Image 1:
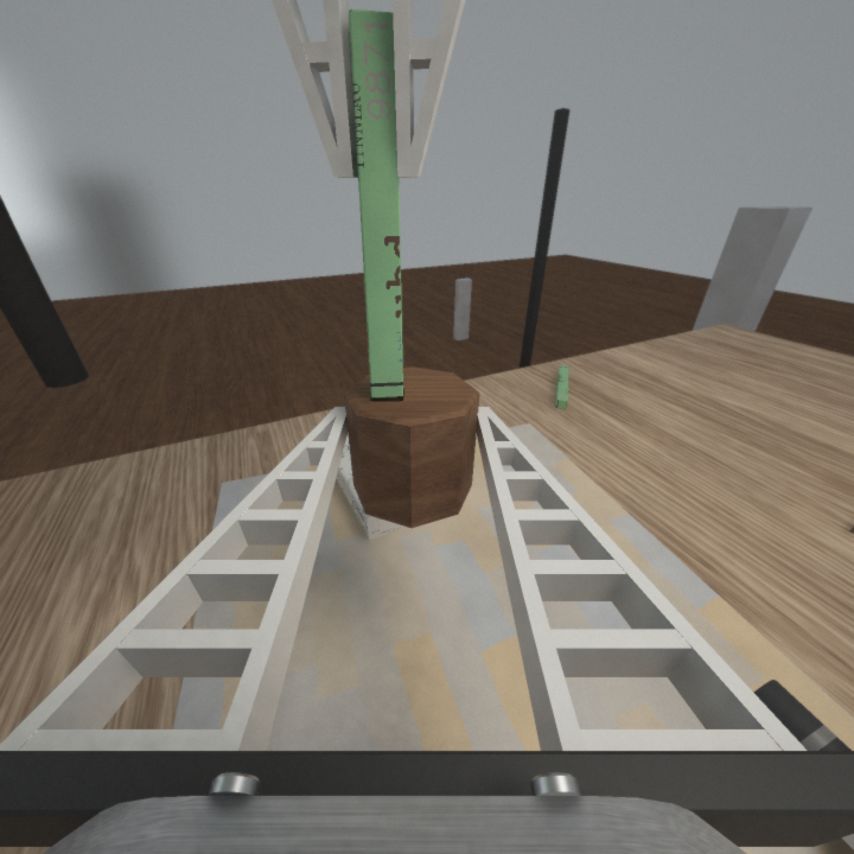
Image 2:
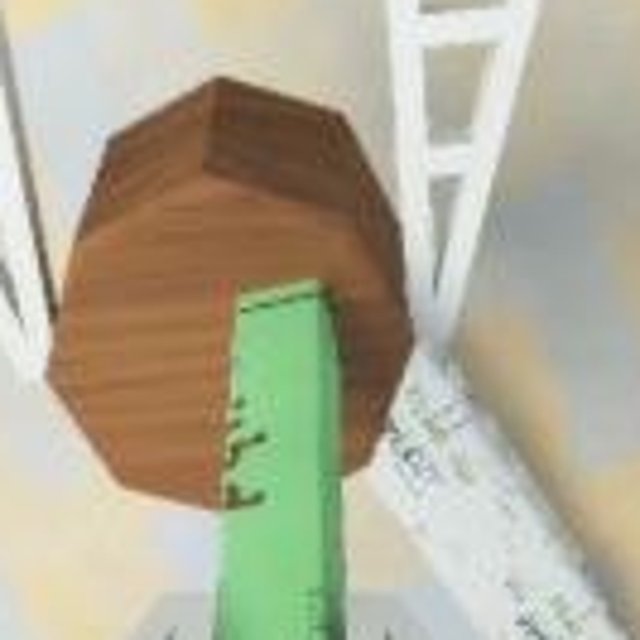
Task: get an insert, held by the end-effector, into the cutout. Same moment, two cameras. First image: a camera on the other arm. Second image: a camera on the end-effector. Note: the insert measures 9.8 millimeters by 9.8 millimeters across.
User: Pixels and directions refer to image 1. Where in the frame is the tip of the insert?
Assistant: (386,392)
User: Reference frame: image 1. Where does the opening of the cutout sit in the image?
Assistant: (387,394)
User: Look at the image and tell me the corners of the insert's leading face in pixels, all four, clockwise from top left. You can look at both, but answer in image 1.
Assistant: (372,388), (399,387), (401,397), (373,398)
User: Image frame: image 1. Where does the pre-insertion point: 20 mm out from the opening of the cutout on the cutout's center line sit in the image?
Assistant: (385,332)
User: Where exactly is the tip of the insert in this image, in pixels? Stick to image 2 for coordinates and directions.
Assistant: (288,322)
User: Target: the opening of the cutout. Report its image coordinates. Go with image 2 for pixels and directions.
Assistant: (287,330)
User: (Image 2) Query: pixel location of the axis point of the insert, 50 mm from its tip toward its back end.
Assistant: (284,579)
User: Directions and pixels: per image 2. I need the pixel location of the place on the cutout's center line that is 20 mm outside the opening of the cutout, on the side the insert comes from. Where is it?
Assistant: (285,409)
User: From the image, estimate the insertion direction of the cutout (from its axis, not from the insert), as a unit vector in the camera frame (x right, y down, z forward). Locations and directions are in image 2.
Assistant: [0.01, -0.61, 0.79]
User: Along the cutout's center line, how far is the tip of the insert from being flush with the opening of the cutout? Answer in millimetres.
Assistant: 1.2 mm
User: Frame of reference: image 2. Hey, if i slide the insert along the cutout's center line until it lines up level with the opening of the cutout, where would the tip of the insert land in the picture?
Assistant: (288,318)
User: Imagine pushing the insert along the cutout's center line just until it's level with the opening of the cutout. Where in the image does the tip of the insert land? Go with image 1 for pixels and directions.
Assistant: (386,396)
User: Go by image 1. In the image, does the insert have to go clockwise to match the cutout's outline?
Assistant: Yes.
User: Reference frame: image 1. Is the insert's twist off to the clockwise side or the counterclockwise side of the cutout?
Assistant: counterclockwise
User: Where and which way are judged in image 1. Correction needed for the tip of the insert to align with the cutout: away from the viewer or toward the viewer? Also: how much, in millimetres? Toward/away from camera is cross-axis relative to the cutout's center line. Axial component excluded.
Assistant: Away, 1.5 mm
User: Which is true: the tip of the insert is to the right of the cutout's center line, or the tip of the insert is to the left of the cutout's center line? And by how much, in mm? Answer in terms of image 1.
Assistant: Left, 0.4 mm
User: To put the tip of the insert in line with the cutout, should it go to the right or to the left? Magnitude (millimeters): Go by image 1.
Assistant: Right, 0.4 mm
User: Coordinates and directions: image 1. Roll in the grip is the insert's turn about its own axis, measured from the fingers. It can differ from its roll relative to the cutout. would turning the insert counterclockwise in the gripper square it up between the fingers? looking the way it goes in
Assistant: no
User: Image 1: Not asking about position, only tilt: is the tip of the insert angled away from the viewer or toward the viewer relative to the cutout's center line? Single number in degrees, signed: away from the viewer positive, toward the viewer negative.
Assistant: -3
